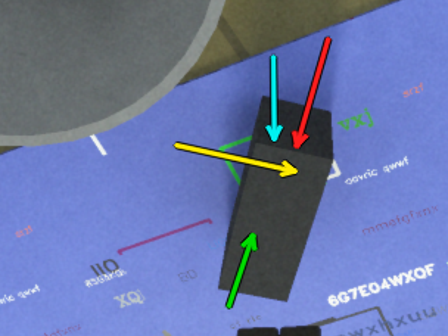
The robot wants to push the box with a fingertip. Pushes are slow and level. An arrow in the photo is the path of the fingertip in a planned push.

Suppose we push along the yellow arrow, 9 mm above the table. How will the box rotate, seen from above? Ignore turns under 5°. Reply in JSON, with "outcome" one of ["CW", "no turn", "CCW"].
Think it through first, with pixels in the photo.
The push goes from (176, 145) to (294, 171).
In the photo, it goes mostly right.
The center of mass is at (274, 199). Projected to the push's height, it's at (275, 187).
The push's line passes above the center of mass.
Pushing right, above the center of mass, turns it clockwise.
Answer: {"outcome": "CW"}
